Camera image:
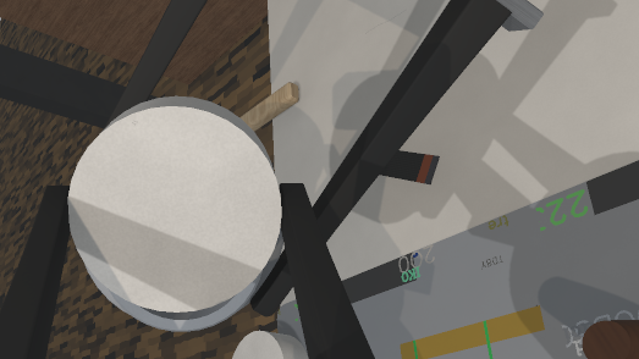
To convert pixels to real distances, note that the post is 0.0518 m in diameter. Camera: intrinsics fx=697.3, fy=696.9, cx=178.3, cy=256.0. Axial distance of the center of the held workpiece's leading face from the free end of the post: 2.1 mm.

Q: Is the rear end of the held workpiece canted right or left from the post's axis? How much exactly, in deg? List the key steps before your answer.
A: Leading end at (178, 194)
20 mm back along its center line: (174, 213)
If it were straight, that would be at (178, 213)
The difference has a component of 4.9 px left
At about 3.67 px/mm, that's 4.9 / 3.67 = 1.3 mm
Its rear end leans asin(1.3 / 20) = 4° that way, so its leading end points right
=> Left, 4°

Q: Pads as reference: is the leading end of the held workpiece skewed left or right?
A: Right

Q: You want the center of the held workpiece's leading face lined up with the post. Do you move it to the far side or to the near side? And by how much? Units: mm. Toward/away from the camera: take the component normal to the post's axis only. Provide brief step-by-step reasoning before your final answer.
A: Leading end at (178, 194), post at (182, 258)
Gap along the axis ≈ 2.1 mm
Pushed straight on, it lands at (178, 193)
Its miss has a component of 65.3 px to the near side
Scale that way ≈ 3.11 px/mm
Offset = 65.3 / 3.11 = 21.0 mm
=> Far side, 21.0 mm
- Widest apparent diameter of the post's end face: 159 px
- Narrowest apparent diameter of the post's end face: 148 px
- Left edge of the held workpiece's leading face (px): (82, 196)
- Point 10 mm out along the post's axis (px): (182, 269)
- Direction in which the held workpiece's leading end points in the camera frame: [0.06, -0.34, 0.94]
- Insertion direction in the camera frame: [-0.01, -0.34, 0.94]
